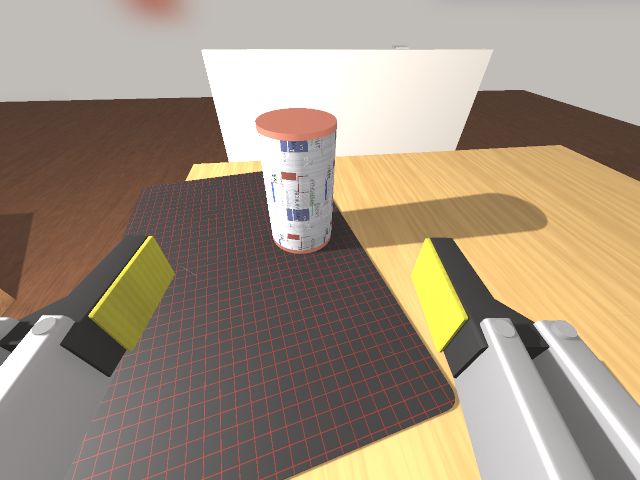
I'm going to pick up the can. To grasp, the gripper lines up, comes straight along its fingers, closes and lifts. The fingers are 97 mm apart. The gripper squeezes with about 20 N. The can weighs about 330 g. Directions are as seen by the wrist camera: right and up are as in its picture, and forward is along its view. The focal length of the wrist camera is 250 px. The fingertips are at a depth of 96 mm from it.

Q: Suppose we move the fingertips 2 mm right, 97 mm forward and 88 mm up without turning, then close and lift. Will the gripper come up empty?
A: Yes.

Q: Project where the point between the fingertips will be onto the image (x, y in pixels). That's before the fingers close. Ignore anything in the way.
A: [307, 134]

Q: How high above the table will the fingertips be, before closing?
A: 117 mm

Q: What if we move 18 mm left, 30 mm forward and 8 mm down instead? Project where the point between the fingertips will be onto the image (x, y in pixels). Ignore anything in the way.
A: [262, 267]

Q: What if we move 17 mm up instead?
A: [291, 213]

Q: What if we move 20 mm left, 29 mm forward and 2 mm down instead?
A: [257, 257]

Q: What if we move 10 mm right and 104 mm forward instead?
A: [319, 248]
